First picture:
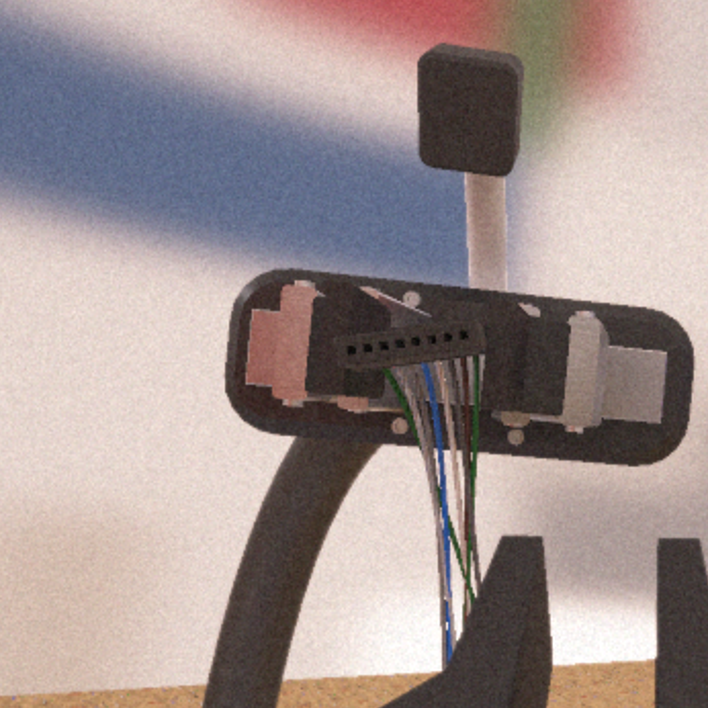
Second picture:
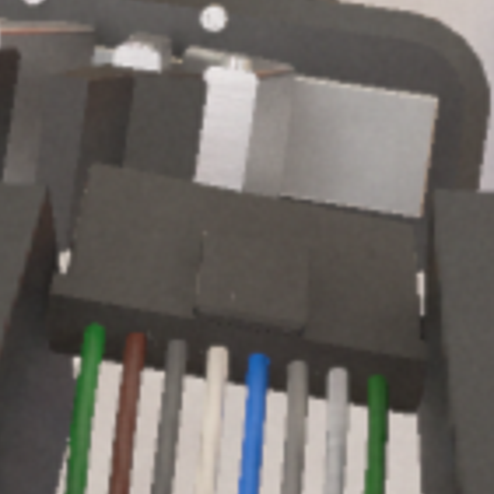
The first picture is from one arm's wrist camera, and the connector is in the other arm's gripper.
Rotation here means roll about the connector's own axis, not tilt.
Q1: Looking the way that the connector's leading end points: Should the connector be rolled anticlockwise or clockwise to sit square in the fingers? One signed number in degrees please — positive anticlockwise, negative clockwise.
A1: 14

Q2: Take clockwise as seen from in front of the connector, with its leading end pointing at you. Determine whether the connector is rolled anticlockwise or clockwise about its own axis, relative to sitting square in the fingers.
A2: anticlockwise

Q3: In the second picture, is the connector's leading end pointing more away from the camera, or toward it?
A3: away

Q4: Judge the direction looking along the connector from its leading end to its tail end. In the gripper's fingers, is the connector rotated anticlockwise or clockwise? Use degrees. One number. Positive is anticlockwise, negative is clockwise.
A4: 14

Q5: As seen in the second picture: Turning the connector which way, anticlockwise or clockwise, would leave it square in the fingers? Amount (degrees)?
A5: anticlockwise, 14 deg
